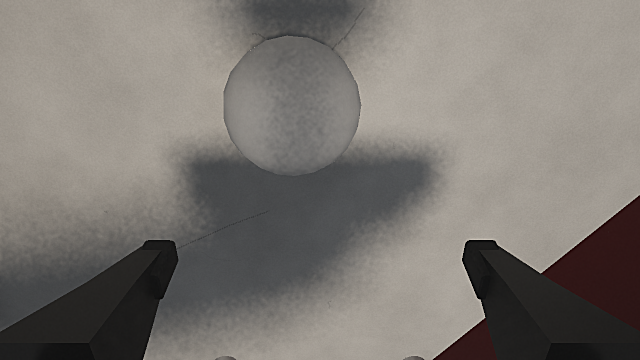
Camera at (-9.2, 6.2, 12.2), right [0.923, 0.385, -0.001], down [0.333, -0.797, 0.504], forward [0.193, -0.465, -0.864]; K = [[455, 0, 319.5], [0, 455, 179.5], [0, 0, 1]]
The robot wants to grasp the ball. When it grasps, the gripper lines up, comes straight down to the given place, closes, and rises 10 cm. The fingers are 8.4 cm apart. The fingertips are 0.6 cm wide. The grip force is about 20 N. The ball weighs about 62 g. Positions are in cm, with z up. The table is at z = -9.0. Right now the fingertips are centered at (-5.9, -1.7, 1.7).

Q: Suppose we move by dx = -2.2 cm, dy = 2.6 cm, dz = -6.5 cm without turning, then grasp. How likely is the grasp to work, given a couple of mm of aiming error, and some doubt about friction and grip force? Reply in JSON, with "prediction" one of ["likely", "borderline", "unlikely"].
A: {"prediction": "unlikely"}

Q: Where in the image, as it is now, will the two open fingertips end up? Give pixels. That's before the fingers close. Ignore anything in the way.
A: (183, 75) and (403, 74)
